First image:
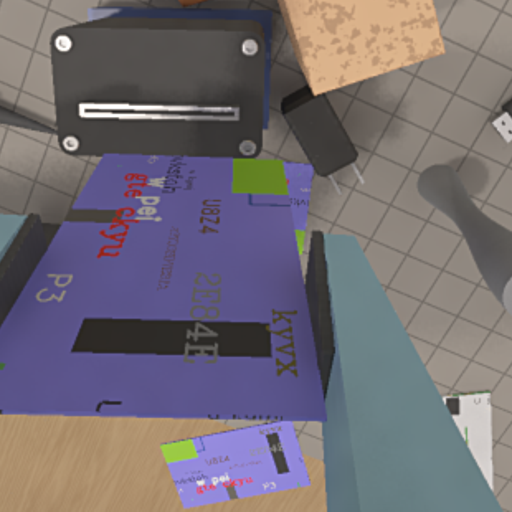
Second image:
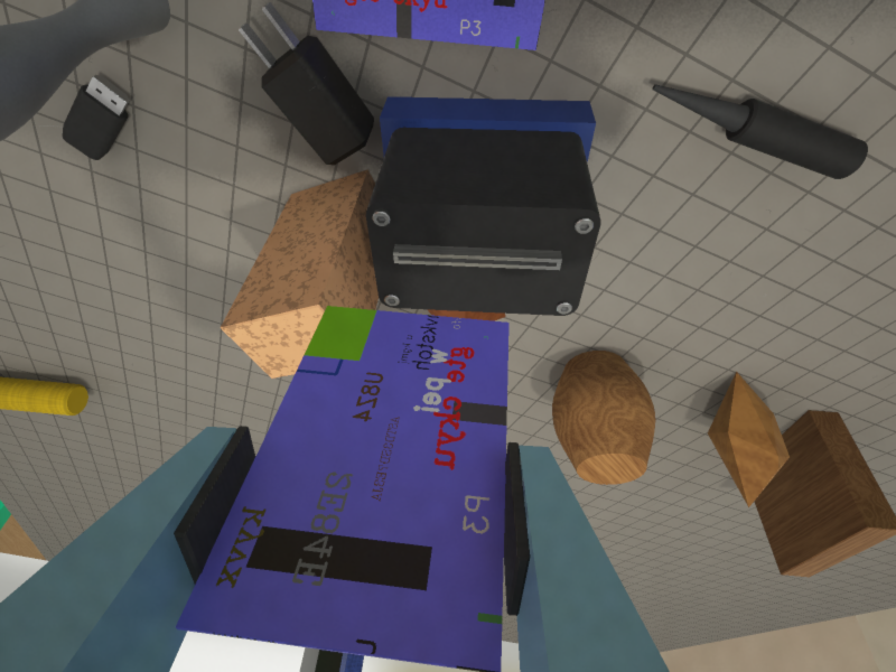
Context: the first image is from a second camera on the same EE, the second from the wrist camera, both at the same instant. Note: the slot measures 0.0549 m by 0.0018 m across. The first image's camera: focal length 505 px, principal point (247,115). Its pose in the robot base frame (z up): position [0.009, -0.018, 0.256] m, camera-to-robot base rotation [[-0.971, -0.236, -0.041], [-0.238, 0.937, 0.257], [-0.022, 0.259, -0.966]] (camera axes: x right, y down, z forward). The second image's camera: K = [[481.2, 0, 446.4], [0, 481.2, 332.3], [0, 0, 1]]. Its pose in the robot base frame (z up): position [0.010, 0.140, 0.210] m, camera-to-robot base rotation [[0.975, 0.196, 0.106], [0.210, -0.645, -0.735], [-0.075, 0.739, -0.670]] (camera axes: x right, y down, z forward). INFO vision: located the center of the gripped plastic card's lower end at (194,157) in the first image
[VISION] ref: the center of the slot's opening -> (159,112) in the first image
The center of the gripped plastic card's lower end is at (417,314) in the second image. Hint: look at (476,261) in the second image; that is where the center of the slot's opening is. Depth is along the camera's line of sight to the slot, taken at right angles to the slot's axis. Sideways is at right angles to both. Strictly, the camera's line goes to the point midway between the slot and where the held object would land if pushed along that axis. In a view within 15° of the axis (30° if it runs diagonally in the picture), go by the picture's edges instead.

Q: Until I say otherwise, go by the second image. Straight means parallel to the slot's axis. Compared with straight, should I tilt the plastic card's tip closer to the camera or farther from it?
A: Closer to the camera.
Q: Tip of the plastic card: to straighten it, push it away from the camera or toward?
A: Toward
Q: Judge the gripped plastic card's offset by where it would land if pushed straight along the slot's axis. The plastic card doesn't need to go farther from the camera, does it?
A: Yes, it does.
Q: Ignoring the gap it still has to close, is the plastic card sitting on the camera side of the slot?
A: Yes
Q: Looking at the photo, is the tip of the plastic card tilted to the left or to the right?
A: To the right.
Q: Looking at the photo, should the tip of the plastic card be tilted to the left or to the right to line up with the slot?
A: To the left.
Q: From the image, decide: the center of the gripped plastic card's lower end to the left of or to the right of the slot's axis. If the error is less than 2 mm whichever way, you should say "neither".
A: left
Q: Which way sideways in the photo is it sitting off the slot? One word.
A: left
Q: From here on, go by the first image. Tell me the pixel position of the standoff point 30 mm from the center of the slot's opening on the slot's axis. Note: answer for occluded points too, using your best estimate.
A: (140,137)
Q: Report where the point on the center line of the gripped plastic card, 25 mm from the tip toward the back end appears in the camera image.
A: (185,200)
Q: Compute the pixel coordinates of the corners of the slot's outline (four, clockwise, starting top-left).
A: (85,108), (233,111), (233,116), (86,112)
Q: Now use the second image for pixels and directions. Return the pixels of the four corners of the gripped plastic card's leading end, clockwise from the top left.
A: (331,305), (504,321), (503,323), (332,308)
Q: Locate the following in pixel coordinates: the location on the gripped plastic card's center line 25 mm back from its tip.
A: (401,376)
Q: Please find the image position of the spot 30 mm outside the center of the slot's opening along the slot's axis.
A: (473,324)
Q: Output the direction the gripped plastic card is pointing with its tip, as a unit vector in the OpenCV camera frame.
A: [0.11, -0.66, 0.74]
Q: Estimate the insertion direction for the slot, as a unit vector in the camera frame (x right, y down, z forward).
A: [0.08, -0.74, 0.67]
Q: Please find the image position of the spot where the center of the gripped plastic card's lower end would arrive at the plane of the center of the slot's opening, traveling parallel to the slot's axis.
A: (428,246)
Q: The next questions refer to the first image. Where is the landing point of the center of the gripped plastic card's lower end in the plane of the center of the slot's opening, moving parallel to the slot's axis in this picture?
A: (205,127)
